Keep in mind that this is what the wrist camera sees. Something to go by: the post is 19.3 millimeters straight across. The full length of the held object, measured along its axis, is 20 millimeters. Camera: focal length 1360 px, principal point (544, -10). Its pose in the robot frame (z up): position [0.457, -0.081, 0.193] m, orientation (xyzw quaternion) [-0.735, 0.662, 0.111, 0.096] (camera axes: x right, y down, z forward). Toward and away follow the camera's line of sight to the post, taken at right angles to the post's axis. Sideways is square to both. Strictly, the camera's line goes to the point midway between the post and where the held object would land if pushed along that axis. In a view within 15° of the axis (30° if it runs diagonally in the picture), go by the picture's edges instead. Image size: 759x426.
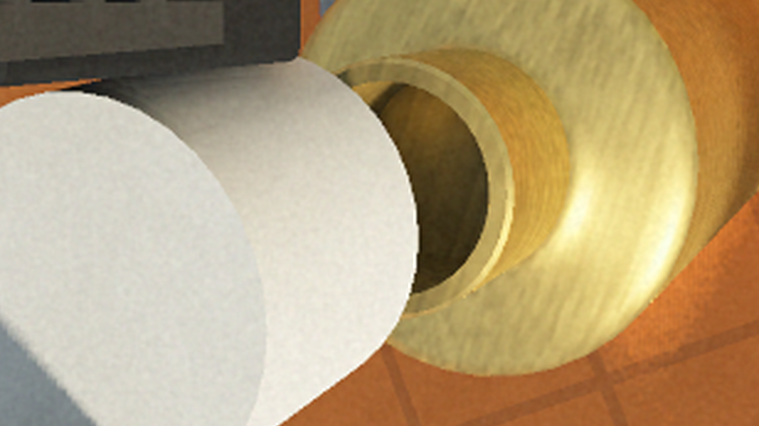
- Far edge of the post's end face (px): (277, 227)
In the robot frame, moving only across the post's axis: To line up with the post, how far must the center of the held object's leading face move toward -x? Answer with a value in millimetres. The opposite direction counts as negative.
-3
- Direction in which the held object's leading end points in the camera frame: [0.35, -0.10, 0.93]
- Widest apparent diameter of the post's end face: 263 px
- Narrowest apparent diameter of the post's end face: 239 px
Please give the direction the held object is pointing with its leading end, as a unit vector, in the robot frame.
[0.10, -0.06, -0.99]
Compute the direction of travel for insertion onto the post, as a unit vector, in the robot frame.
[0.00, 0.00, -1.00]
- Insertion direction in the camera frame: [0.29, -0.01, 0.96]
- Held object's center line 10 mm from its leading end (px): (180, 257)
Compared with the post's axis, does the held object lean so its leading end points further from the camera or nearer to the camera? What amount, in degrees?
5.5° nearer
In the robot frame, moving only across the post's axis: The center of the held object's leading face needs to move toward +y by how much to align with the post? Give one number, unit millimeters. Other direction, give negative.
-8
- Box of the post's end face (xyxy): [270, 57, 512, 319]
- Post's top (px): (387, 188)
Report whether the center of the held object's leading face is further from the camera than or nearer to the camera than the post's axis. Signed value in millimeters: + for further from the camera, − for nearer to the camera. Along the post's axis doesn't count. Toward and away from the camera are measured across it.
+8
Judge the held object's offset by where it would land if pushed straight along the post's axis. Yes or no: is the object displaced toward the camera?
No
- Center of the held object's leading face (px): (263, 218)
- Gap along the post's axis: 4 mm
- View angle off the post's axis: 24.9°
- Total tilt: 6.5°
